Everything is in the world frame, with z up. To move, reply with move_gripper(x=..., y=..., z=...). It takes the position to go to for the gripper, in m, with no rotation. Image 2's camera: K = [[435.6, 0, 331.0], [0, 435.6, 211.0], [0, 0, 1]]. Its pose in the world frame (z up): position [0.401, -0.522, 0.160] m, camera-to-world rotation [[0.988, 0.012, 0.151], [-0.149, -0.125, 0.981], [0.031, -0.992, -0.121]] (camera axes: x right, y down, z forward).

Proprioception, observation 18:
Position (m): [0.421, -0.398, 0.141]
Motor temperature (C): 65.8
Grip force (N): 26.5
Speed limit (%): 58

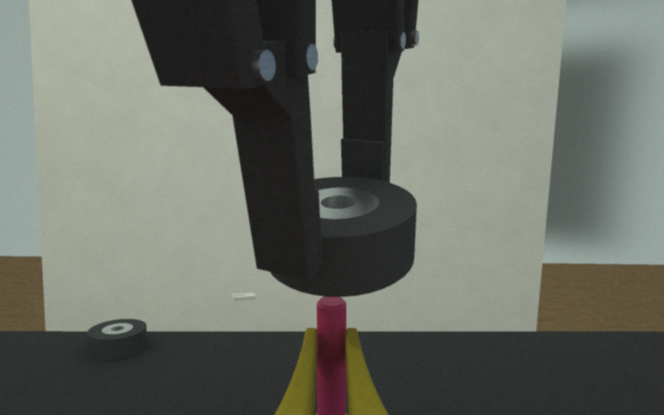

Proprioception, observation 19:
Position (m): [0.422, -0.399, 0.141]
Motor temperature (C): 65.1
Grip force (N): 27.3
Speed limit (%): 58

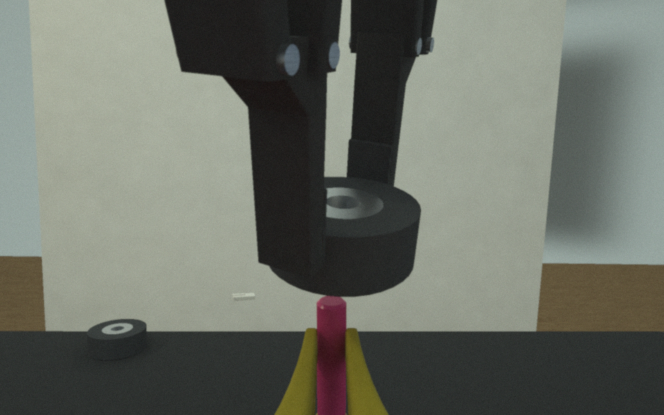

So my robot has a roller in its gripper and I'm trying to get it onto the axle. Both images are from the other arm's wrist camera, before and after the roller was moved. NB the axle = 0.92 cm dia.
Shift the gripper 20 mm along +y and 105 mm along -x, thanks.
move_gripper(x=0.317, y=-0.379, z=0.141)

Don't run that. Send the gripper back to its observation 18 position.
move_gripper(x=0.421, y=-0.398, z=0.141)

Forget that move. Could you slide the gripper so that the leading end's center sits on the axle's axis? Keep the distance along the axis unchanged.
move_gripper(x=0.419, y=-0.399, z=0.141)
